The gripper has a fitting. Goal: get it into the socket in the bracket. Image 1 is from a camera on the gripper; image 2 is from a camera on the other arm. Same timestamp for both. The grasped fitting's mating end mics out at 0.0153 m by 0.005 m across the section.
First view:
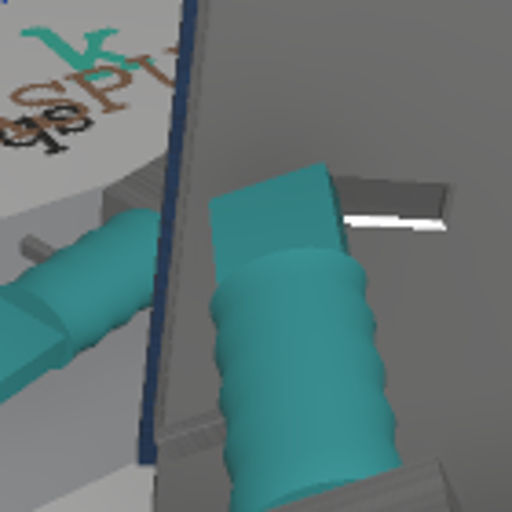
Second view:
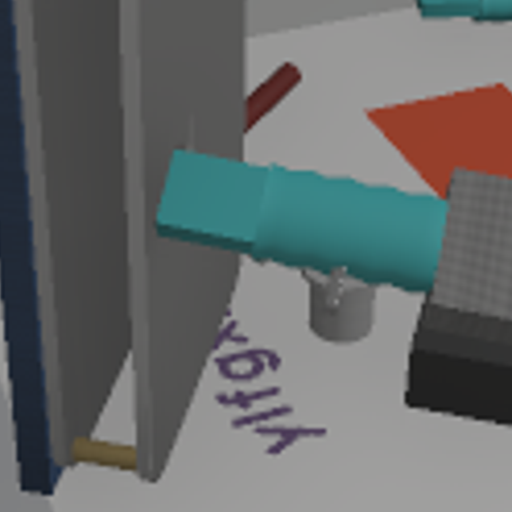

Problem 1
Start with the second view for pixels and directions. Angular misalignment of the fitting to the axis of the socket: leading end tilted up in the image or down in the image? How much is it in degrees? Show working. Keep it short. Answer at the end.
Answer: Leading end at [165, 192]
50 mm back along its center line: [437, 246]
If it were straight, that would be at [440, 232]
The difference has a component of 15.6 px down in the image
At about 5.7 px/mm, that's 15.6 / 5.7 = 2.7 mm
Its rear end leans asin(2.7 / 50) = 3° that way, so its leading end points up in the image
Answer: Up, 3°

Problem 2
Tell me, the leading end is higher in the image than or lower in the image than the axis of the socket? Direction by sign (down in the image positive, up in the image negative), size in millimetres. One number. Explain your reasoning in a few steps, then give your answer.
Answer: Leading end at [165, 192], socket at [181, 154]
Gap along the axis ≈ 0.9 mm
Pushed straight in, it lands at [160, 191]
Its miss has a component of 39.8 px down in the image
Scale that way ≈ 5.46 px/mm
Offset = 39.8 / 5.46 = 7.3 mm
Answer: 7.3

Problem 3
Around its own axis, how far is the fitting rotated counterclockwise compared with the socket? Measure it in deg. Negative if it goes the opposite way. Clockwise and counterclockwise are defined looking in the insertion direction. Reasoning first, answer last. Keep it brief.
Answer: Across its leading end, its midline runs from [155, 227] to [174, 157]
Matched to the socket, that would run from [156, 214] to [173, 170]
So it's rolled about 27° counterclockwise
Answer: 27

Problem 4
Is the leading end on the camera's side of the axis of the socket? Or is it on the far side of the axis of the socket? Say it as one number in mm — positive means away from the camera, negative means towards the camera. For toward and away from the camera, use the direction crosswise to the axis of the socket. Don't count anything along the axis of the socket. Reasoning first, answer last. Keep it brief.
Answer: The second view: leading end at [165, 192], socket at [181, 154]
The first view: leading end at [273, 193], socket at [385, 203]
Let g be the gap along the axis, d the offset away from the second view's camera, and s the offset downward in the second view
s ≈ 7.3 mm
In the second view it looks -2.0 mm out along the axis: 0.97 g + 0.23 d = -2.0
In the first view it looks -13.6 mm across the axis (right is positive): 0.62 d - 0.79 s = -13.6
Solving: g = 0.9 mm, d = -12.6 mm
Answer: -12.6

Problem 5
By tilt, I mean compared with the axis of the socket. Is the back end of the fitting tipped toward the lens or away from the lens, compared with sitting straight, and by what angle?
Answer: Away from the lens, 7°

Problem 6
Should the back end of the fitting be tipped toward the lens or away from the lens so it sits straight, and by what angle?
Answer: Toward the lens, 7°
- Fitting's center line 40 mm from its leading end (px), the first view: [310, 445]
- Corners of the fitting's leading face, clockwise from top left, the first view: [211, 198], [322, 161], [334, 187], [225, 224]
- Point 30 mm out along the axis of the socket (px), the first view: [414, 359]
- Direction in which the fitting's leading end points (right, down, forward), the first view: [-0.20, -0.64, 0.74]
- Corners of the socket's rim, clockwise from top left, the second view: [192, 119], [192, 144], [170, 189], [169, 163]
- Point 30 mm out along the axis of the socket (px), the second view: [337, 175]
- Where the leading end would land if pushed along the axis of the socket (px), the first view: [273, 189]
